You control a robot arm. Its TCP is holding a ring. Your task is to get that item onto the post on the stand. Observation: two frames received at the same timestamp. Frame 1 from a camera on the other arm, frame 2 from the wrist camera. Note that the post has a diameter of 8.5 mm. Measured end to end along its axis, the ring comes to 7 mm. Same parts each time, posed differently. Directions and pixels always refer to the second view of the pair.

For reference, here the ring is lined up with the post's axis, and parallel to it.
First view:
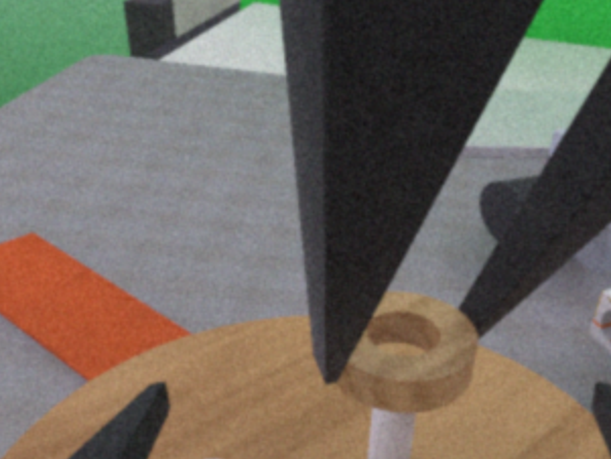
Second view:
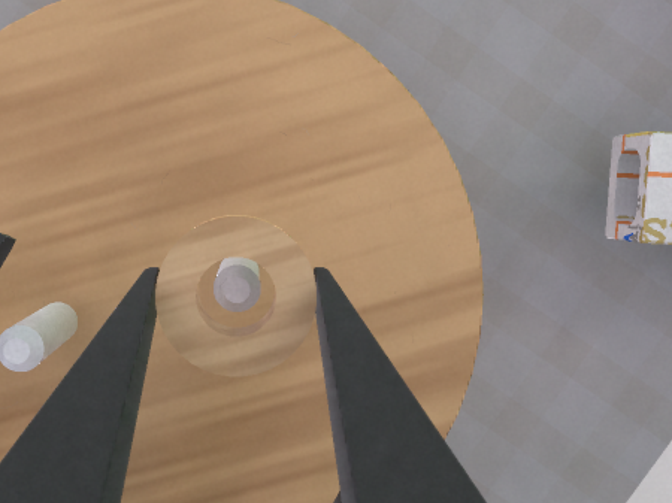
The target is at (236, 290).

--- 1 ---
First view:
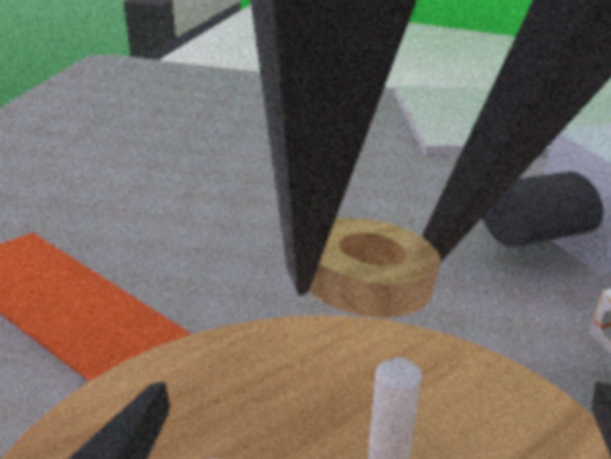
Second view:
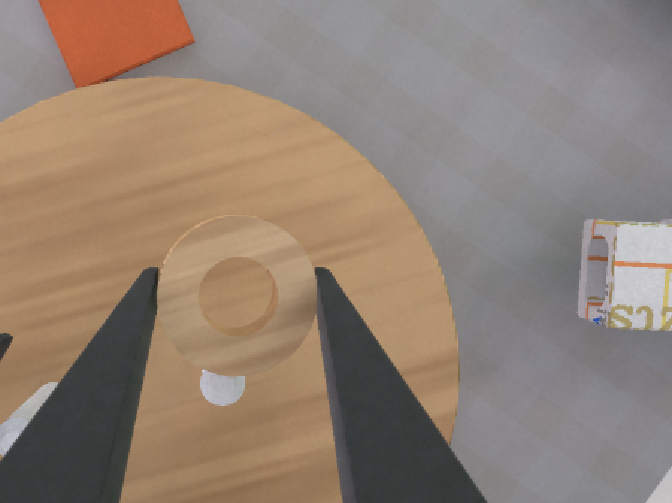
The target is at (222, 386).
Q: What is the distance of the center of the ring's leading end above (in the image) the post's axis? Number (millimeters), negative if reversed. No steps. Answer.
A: 18.8
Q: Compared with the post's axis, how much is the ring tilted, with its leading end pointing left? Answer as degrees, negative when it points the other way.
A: 6.2
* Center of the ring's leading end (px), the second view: (234, 290)
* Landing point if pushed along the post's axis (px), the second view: (235, 285)

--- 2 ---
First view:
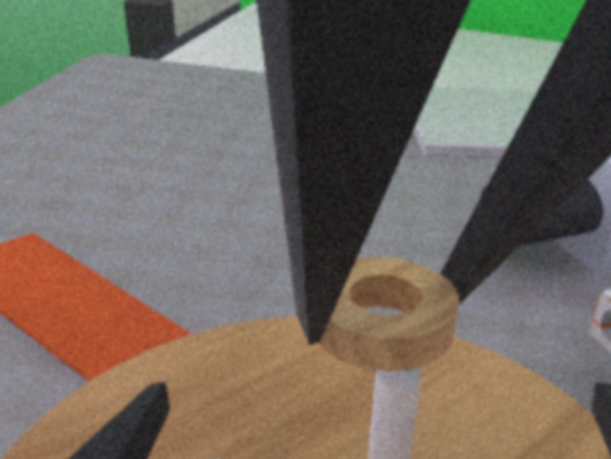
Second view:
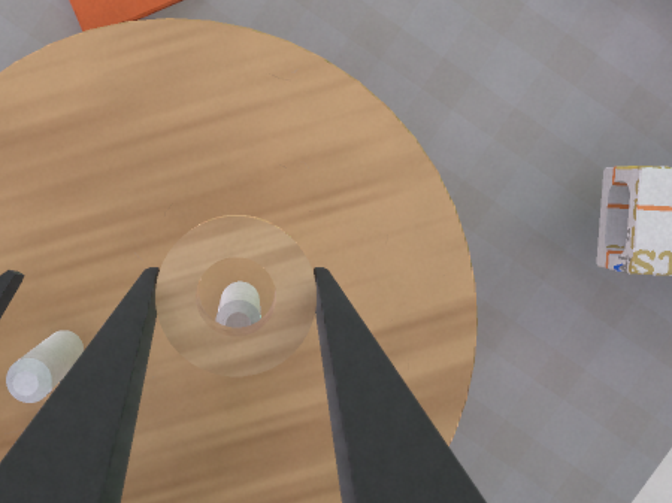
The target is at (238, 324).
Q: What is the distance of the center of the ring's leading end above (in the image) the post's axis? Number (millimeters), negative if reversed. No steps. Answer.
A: 6.9
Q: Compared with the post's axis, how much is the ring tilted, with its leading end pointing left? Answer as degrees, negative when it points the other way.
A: 0.0
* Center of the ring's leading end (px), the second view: (236, 290)
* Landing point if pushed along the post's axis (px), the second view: (237, 286)

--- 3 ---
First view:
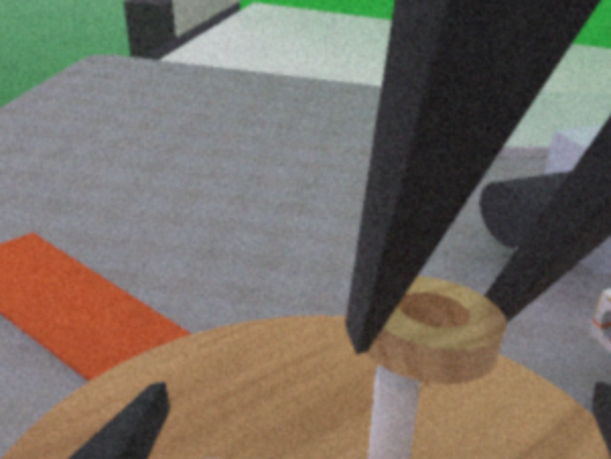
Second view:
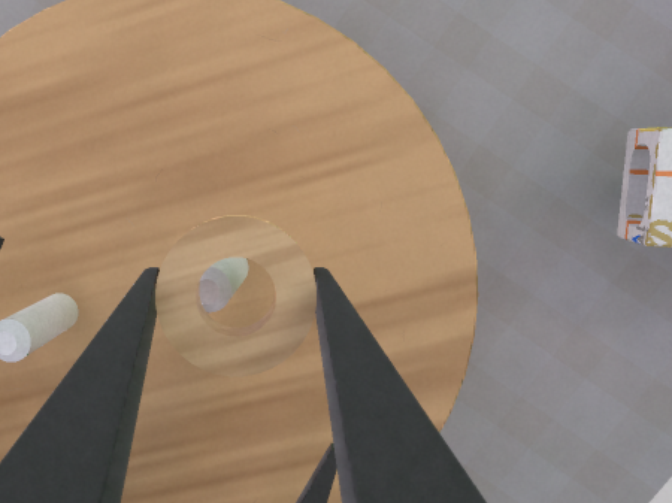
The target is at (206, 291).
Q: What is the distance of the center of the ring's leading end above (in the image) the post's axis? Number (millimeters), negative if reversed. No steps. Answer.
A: 0.9
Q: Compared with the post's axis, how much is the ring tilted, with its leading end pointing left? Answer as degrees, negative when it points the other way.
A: 7.3
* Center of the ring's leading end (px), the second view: (236, 290)
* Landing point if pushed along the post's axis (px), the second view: (239, 287)

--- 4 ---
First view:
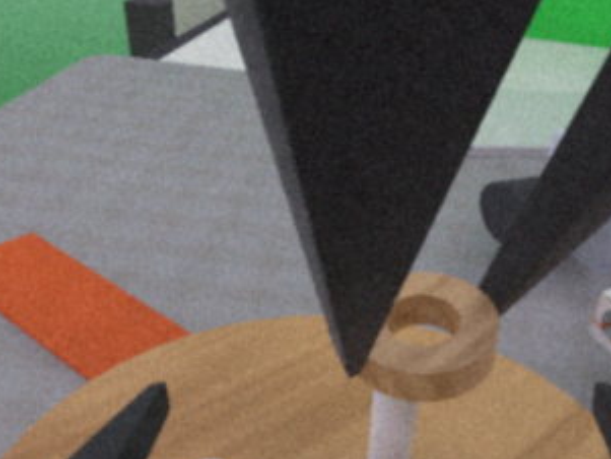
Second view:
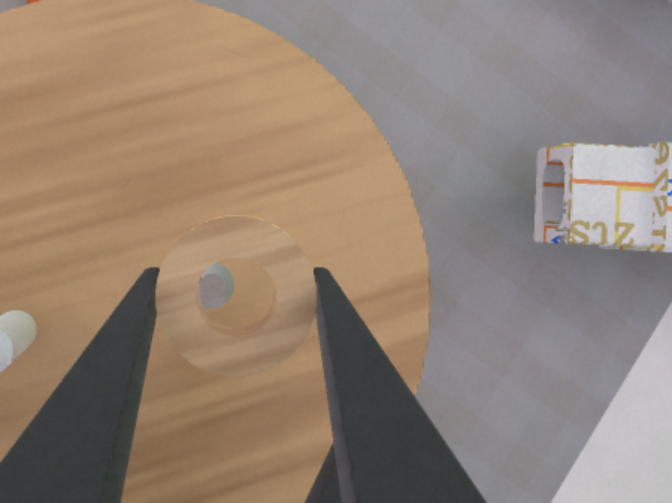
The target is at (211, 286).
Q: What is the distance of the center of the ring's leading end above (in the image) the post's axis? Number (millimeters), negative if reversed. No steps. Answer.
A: -0.5
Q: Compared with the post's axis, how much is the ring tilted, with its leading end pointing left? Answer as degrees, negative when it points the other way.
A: -8.0
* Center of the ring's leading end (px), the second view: (236, 290)
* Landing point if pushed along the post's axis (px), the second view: (234, 288)

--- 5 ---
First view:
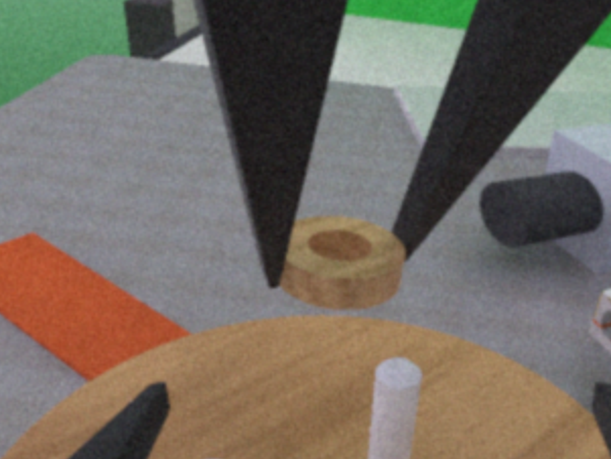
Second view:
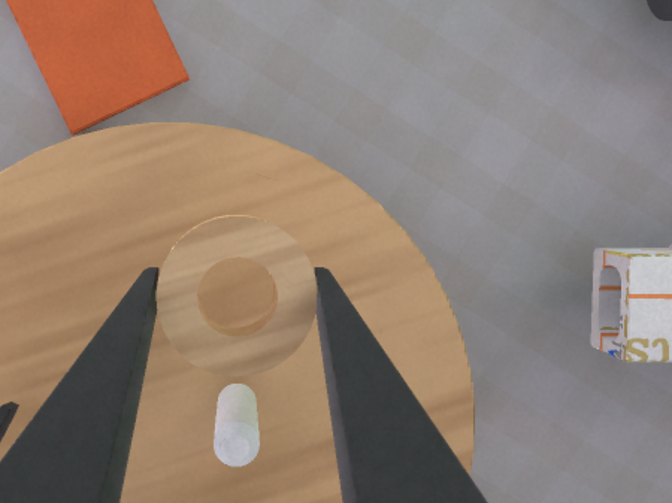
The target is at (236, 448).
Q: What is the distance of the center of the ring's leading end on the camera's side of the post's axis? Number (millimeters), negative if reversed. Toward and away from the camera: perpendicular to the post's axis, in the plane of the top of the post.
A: 28.9
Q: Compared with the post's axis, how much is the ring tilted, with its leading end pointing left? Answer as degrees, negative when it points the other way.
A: 3.0
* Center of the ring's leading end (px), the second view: (235, 290)
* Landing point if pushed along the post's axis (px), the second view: (235, 288)
